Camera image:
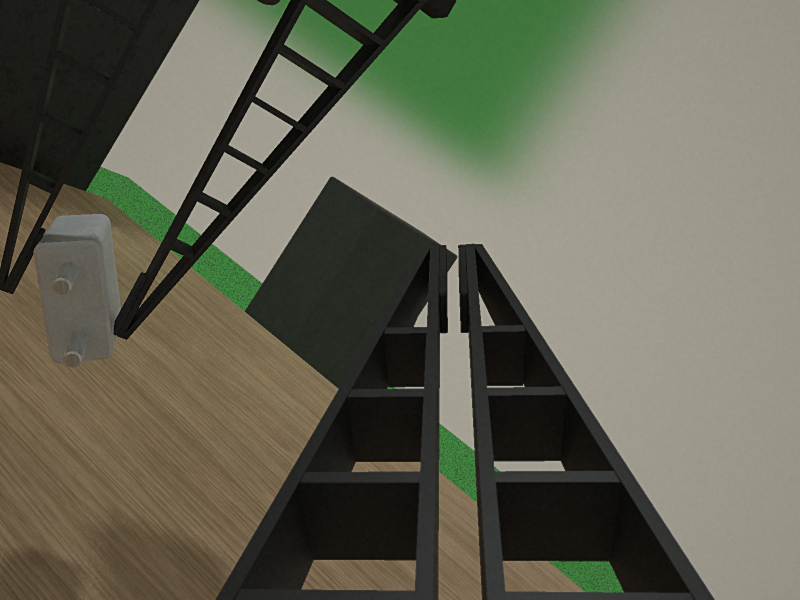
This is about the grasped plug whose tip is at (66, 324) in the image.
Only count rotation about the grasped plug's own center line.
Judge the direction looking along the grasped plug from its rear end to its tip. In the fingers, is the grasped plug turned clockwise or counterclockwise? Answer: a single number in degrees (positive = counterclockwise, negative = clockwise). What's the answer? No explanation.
-31

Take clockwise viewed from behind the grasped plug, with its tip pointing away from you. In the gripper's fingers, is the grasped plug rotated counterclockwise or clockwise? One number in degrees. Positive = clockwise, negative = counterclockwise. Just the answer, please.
31
